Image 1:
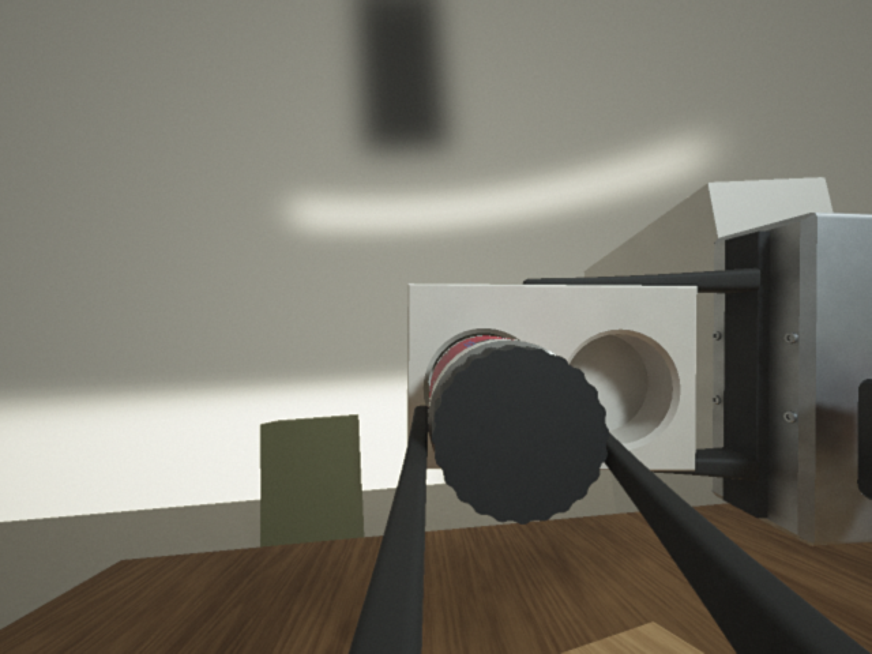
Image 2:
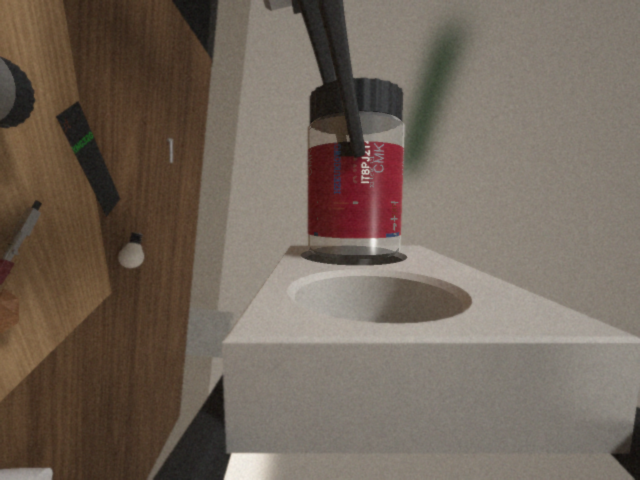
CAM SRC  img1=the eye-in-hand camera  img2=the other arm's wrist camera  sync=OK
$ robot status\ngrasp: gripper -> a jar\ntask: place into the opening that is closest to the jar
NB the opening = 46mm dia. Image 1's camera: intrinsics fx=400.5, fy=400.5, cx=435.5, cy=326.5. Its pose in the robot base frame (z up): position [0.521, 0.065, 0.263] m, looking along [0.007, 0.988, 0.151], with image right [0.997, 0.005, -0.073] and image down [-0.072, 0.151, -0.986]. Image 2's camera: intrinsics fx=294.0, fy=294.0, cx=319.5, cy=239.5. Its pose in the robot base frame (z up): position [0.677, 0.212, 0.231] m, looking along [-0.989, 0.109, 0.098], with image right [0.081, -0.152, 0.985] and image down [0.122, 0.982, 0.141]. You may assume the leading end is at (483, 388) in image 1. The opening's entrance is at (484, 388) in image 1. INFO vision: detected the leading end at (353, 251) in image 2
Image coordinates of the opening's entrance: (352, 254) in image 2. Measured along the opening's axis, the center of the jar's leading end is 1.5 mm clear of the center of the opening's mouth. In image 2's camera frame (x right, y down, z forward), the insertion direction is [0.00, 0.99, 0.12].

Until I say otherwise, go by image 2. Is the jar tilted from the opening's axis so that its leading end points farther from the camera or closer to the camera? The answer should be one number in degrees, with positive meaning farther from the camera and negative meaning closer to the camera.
0

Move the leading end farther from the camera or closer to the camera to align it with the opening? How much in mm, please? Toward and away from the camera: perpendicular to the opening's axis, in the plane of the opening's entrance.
closer, 1 mm
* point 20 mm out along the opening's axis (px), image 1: (490, 397)
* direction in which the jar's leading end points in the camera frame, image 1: [-0.01, 0.00, 1.00]
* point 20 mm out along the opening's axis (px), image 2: (353, 212)
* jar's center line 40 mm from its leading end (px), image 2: (354, 166)
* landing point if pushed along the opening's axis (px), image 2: (353, 254)
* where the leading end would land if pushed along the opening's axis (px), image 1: (482, 388)
